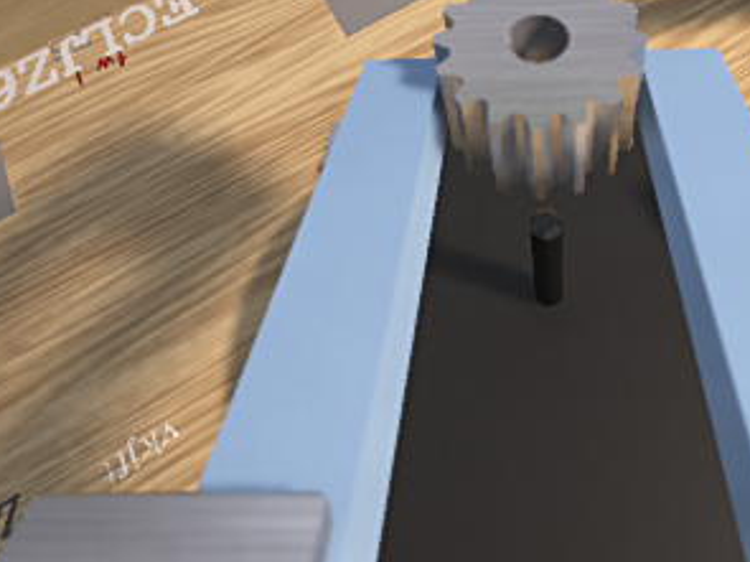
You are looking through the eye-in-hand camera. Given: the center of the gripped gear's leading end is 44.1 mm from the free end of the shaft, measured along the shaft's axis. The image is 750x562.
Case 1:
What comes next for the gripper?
It's lined up and straight, so push it straight on.
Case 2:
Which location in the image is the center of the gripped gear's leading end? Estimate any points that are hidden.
(541, 113)
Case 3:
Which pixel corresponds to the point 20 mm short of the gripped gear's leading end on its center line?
(538, 42)
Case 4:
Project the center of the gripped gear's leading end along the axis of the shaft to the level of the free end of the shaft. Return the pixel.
(546, 224)
